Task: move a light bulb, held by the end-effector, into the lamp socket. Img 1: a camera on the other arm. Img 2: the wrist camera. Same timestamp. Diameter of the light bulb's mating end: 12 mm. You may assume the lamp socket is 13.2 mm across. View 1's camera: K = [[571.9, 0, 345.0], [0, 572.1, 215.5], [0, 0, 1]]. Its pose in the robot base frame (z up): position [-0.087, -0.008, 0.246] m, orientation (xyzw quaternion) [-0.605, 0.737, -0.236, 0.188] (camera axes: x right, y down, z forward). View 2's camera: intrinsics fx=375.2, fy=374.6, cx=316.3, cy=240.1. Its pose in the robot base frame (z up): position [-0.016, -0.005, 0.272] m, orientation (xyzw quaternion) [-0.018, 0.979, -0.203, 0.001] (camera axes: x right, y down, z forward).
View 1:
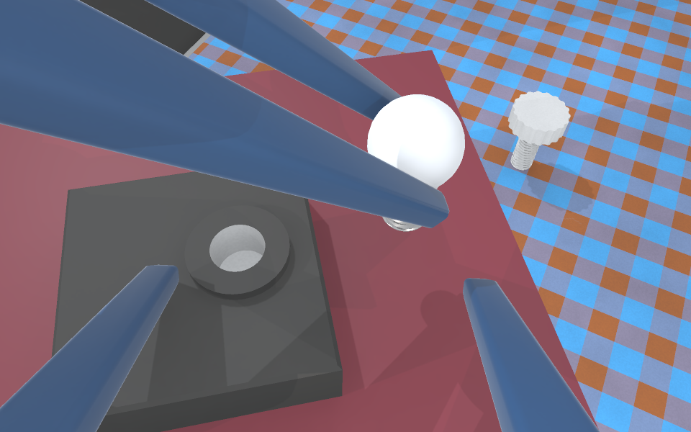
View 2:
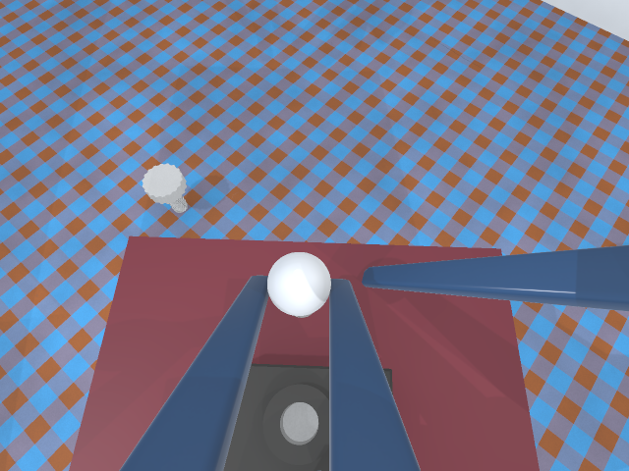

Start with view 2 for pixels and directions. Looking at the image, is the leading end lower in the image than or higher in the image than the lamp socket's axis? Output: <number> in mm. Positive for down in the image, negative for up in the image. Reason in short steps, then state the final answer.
Leading end at [301, 302], lamp socket at [299, 423]
Gap along the axis ≈ 1.6 mm
Pushed straight in, it lands at [301, 303]
Its miss has a component of 118.9 px up in the image
Scale that way ≈ 2.88 px/mm
Offset = 118.9 / 2.88 = 41.3 mm
Answer: -41.3
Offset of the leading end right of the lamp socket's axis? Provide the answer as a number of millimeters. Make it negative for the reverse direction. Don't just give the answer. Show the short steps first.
Leading end at [301, 302], lamp socket at [299, 423]
Gap along the axis ≈ 1.6 mm
Pushed straight in, it lands at [301, 303]
Its miss has a component of 0.6 px right
Scale that way ≈ 2.76 px/mm
Offset = 0.6 / 2.76 = 0.2 mm
Answer: 0.2
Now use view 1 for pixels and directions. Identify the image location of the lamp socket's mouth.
[237, 247]
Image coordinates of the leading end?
[404, 212]
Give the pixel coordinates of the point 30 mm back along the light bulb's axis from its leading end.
[418, 126]
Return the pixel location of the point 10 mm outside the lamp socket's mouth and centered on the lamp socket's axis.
[230, 223]
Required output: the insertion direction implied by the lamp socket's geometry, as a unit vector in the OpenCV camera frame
[-0.01, 0.57, 0.82]
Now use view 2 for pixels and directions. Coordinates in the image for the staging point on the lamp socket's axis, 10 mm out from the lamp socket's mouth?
[298, 424]
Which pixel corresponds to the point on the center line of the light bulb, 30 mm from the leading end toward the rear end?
[298, 278]
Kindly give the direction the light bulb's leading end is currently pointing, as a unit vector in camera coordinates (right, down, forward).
[0.00, 0.40, 0.92]
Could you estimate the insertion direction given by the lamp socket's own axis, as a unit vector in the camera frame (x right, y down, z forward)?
[0.00, 0.40, 0.92]
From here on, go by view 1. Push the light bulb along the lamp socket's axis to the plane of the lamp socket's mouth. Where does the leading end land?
[403, 216]
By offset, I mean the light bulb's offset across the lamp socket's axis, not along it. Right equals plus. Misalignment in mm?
40.7 mm
